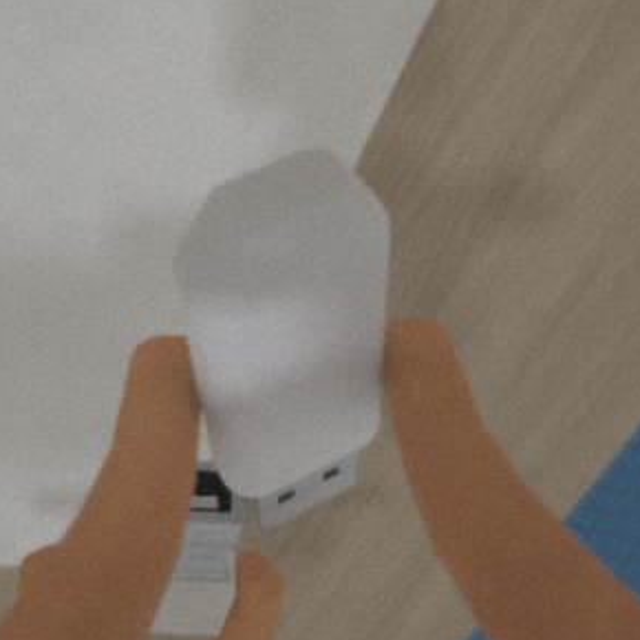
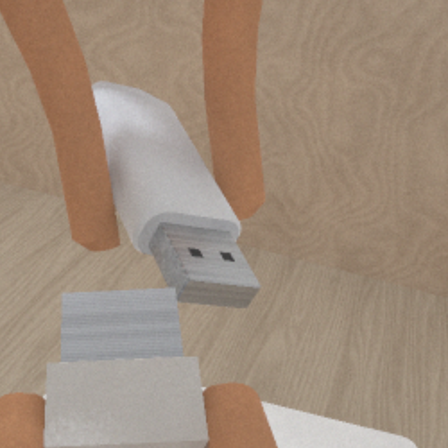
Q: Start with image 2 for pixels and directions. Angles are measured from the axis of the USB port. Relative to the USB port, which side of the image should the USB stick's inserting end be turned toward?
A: Left
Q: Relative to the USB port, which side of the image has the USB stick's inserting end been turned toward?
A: Right
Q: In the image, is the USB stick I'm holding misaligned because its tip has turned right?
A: Yes
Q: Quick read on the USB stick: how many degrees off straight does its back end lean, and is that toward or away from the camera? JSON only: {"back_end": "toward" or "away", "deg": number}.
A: {"back_end": "toward", "deg": 5}
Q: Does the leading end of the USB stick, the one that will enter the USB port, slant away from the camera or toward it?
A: away
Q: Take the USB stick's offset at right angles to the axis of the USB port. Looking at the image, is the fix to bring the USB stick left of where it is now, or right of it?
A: The fix is to bring it left.
